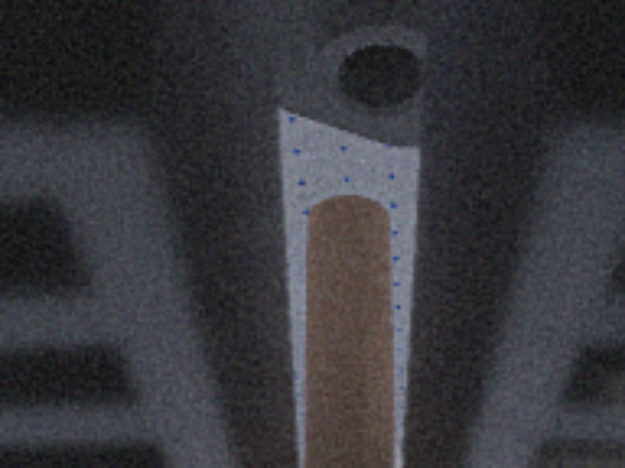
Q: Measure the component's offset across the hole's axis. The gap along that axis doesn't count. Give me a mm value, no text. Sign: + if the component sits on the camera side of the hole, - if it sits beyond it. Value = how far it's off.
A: -1.9
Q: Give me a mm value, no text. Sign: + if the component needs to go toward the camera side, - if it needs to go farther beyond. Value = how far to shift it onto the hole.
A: 1.9
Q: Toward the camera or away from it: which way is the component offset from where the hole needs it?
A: Away
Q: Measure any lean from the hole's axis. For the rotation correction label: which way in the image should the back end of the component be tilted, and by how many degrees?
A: Right, 2°
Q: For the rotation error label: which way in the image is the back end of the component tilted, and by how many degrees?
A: Left, 2°
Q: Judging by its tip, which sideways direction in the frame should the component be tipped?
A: Left
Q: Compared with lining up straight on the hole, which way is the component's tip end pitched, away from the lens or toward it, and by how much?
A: Toward the lens, 5°
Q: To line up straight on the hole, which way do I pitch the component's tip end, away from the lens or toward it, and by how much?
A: Away from the lens, 5°
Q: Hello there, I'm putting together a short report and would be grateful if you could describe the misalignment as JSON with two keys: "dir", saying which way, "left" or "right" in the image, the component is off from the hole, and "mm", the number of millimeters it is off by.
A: {"dir": "left", "mm": 4.7}
